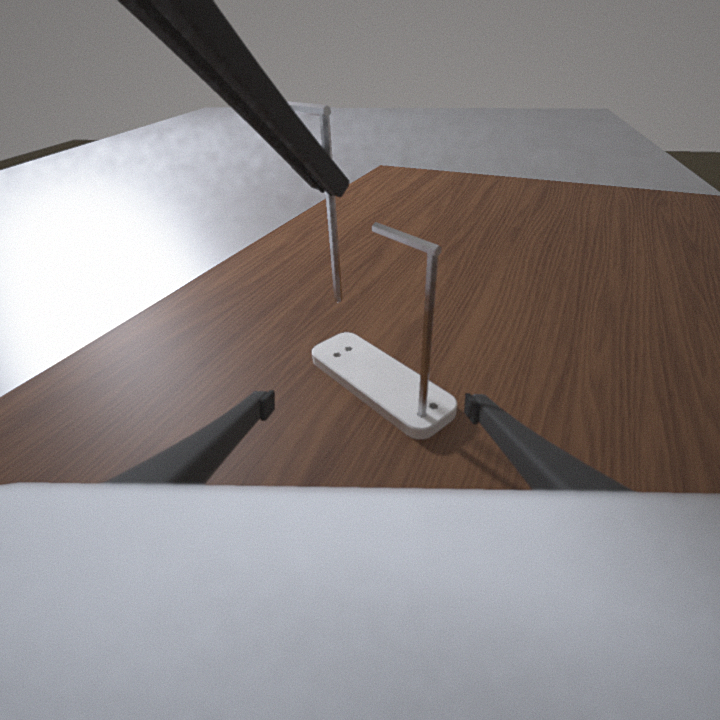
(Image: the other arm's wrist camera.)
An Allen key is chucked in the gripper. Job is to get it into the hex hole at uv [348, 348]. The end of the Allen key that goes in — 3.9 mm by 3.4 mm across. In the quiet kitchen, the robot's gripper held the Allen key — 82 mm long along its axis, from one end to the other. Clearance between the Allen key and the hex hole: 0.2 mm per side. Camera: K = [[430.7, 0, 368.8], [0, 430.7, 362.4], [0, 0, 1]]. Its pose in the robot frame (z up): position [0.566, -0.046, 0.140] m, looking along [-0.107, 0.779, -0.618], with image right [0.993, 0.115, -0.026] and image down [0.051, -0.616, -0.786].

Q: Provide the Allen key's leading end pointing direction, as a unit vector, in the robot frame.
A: [0.01, -0.04, -1.00]
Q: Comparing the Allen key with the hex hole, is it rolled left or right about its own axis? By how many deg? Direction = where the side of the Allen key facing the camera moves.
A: Unclear from this view: somewhere between 15° left and 38° right. I'd look again from closer, or from another side.
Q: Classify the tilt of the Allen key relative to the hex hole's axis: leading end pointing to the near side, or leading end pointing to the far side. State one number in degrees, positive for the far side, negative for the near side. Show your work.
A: If it were straight, the Allen key would be seen about 60° from end-on
It's seen about 63° from end-on
Its top leans 63 - 60 = 3° to the far side, so its leading end points to the near side
Final answer: -3
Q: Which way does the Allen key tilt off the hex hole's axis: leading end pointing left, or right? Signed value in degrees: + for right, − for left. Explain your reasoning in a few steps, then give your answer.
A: Leading end at [338, 300]
50 mm back along its center line: [330, 193]
If it were straight, that would be at [330, 194]
The difference has a component of 0.4 px right
At about 2.42 px/mm, that's 0.4 / 2.42 = 0.2 mm
Its top leans asin(0.2 / 50) = 0° that way
Final answer: 0
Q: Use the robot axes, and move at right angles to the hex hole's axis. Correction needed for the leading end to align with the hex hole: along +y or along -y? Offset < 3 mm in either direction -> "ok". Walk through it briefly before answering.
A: Move right ≈ 3.1 mm, along [0.98, 0.20, 0.00]
Move to the far side ≈ -0.8 mm, along [-0.20, 0.98, 0.00]
y: 3.1 × 0.2 + -0.8 × 0.98 = -0.2 mm
Final answer: ok
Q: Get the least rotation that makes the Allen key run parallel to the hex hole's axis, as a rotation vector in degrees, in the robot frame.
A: [2, 0, 0]
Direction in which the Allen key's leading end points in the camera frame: [0.03, 0.81, 0.58]
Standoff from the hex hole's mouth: 28.5 mm
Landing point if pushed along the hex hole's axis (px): [342, 348]
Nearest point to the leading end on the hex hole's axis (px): [345, 301]
